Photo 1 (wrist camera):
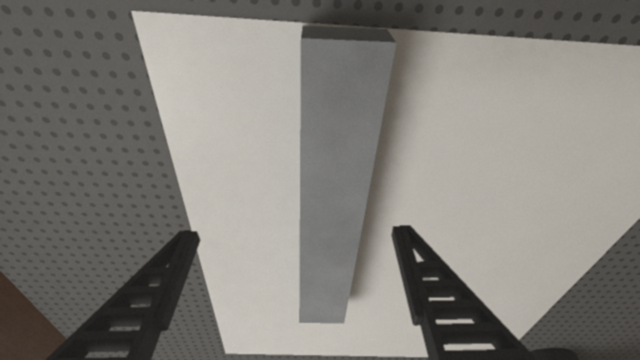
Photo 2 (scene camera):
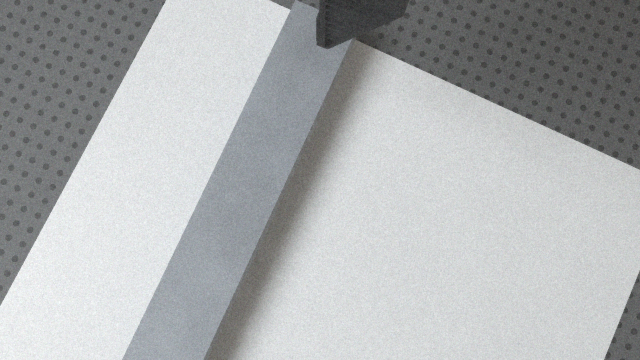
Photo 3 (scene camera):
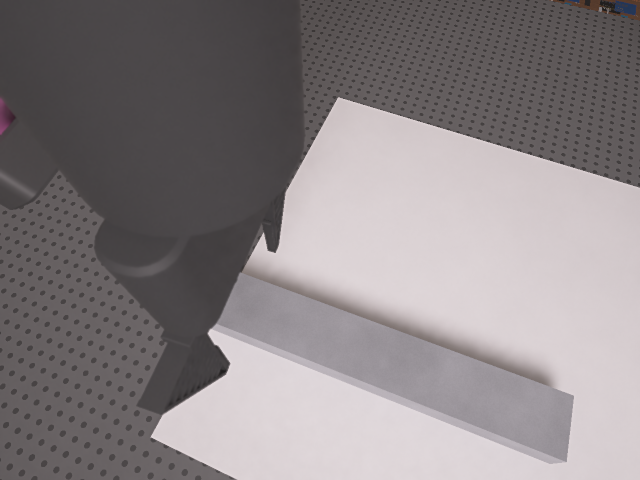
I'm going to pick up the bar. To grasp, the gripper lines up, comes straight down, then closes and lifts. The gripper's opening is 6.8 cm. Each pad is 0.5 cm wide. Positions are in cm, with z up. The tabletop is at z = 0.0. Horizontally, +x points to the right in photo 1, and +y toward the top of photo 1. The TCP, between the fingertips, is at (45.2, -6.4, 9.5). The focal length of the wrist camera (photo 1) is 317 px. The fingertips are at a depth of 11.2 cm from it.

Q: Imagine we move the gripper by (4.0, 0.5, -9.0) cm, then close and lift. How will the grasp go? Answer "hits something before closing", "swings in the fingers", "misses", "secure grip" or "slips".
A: hits something before closing

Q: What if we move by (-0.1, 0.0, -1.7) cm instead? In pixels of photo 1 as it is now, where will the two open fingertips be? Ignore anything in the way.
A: (208, 201) and (380, 197)

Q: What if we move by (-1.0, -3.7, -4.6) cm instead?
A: (221, 216) and (347, 213)

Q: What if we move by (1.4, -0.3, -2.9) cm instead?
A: (253, 187) and (411, 183)

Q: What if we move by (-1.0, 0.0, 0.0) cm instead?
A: (171, 235) and (363, 230)

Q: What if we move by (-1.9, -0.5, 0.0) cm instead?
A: (151, 244) and (338, 240)

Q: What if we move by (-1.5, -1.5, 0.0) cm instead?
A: (169, 261) and (346, 257)

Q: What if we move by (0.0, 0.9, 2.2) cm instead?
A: (169, 273) and (410, 267)
